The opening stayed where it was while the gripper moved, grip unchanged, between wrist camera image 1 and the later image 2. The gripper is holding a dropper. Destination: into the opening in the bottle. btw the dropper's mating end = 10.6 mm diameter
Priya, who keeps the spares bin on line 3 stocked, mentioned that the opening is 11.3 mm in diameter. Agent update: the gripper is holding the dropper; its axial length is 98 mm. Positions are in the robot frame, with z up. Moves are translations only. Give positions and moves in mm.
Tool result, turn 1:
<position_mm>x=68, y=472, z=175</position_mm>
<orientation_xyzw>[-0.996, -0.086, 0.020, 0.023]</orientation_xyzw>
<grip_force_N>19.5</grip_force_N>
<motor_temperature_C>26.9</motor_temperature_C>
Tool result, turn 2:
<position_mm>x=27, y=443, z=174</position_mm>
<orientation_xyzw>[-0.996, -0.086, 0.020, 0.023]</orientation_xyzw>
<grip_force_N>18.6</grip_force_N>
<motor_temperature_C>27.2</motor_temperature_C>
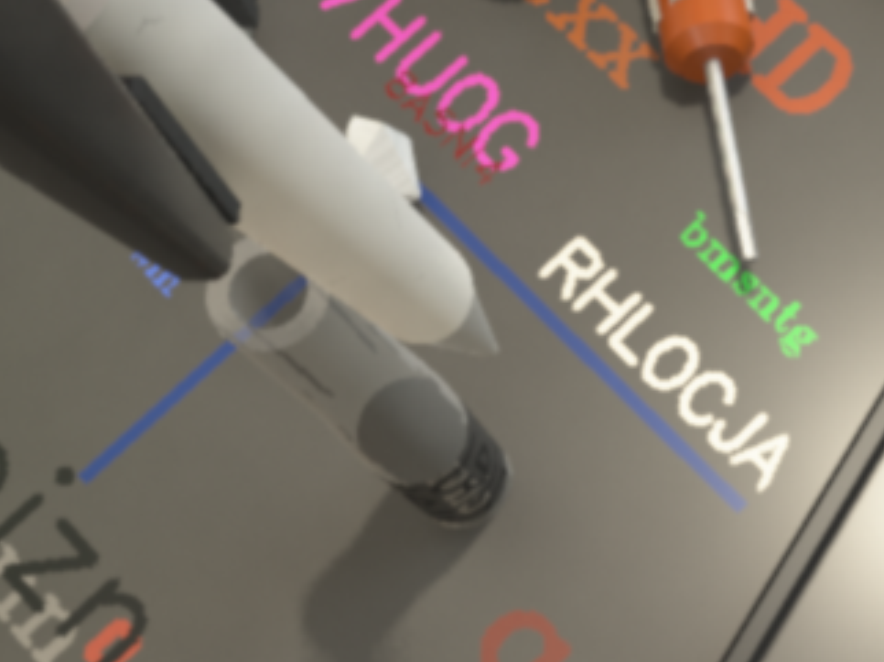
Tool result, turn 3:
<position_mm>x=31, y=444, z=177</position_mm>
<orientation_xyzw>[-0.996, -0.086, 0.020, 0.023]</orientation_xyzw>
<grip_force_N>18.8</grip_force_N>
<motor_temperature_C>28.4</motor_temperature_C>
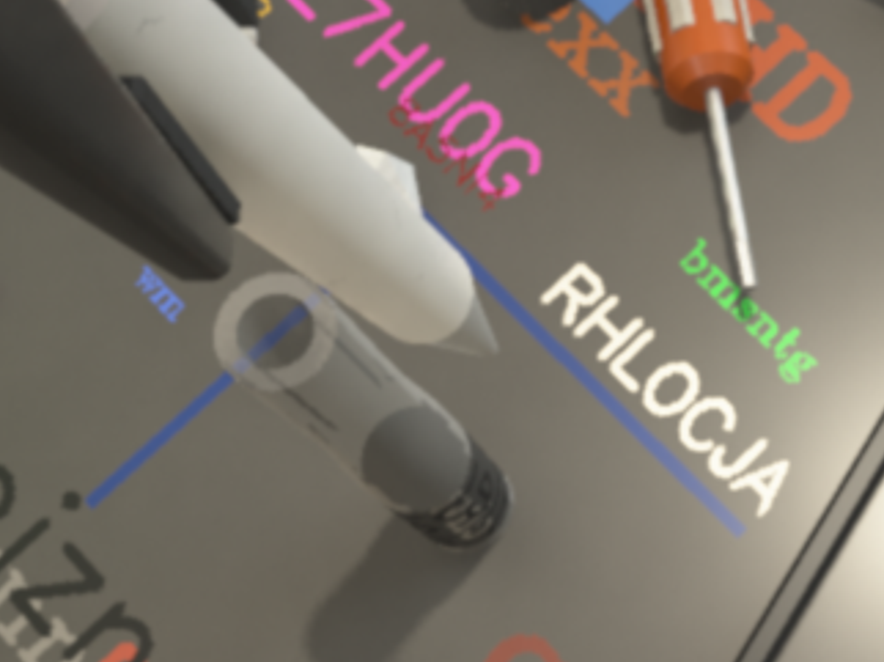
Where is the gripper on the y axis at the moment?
444 mm
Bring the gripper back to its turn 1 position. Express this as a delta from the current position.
x=37, y=28, z=-2
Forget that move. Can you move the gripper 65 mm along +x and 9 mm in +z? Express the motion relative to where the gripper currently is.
x=65, y=0, z=9
